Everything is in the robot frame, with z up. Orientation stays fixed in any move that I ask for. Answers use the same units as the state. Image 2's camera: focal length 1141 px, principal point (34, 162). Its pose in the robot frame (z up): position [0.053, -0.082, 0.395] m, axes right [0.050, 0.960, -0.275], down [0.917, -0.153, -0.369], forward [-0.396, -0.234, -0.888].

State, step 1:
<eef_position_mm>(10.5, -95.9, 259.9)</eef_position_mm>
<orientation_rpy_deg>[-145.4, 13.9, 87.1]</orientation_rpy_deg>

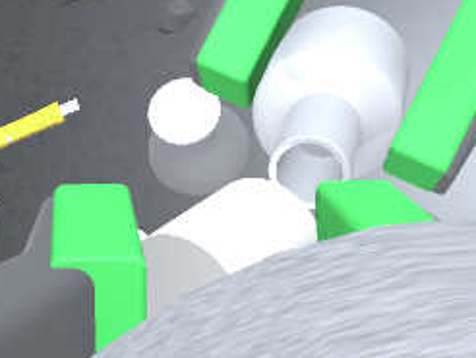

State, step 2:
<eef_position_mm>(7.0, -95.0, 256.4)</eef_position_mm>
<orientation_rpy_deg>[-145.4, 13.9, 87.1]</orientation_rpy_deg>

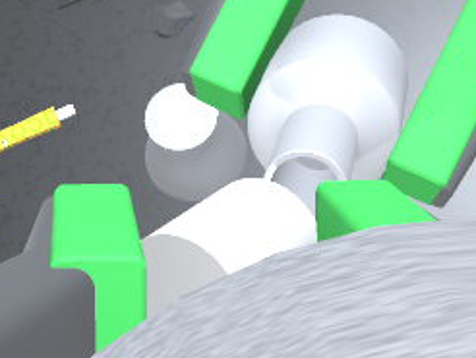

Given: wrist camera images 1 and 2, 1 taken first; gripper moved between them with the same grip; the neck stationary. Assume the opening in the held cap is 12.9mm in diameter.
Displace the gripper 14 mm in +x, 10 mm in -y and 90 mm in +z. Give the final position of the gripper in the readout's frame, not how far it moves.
(21.0, -105.0, 346.4)

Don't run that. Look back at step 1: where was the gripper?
(10.5, -95.9, 259.9)
